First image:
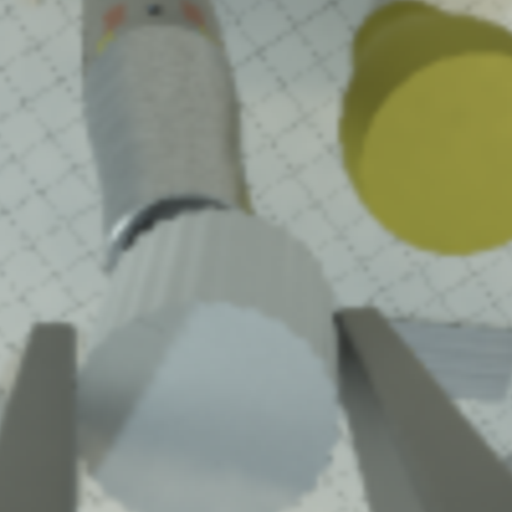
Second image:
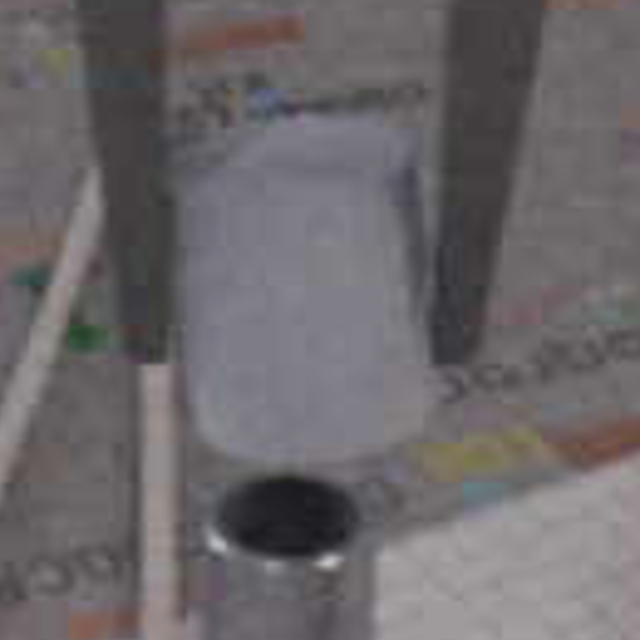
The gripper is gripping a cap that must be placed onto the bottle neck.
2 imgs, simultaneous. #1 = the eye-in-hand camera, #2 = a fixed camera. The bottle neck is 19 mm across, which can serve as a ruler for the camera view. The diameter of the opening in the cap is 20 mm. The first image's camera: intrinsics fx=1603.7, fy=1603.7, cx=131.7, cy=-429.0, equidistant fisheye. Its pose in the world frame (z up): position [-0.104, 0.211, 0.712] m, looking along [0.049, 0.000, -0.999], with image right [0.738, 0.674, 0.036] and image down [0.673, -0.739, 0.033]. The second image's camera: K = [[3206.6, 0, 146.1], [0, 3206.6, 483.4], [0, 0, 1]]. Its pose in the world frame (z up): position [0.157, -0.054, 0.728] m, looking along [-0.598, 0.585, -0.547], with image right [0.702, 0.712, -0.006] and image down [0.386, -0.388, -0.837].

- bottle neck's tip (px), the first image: (185, 264)
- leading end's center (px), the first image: (219, 314)
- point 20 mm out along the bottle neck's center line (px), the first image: (198, 345)
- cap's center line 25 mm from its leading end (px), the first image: (205, 409)
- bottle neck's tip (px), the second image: (289, 515)
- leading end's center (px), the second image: (318, 408)
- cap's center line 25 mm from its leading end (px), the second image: (290, 185)
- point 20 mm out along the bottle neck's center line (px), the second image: (293, 354)
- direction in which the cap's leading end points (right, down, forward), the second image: [0.14, 0.89, 0.44]
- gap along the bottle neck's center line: 13.4 mm
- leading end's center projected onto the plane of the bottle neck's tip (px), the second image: (315, 515)
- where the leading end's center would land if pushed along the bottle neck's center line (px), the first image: (209, 262)
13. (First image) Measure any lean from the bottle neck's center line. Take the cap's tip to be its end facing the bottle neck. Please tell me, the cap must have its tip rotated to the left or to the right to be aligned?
To the left.
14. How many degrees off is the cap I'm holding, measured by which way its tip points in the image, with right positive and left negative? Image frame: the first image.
7°
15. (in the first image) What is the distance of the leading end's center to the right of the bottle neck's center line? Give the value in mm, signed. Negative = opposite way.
2.8
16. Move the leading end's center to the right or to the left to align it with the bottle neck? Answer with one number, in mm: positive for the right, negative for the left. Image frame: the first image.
-2.8
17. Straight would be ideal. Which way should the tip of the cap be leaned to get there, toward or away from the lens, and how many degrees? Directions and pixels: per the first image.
Toward the lens, 7°
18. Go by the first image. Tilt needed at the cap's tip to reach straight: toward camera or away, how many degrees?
Toward, 7°
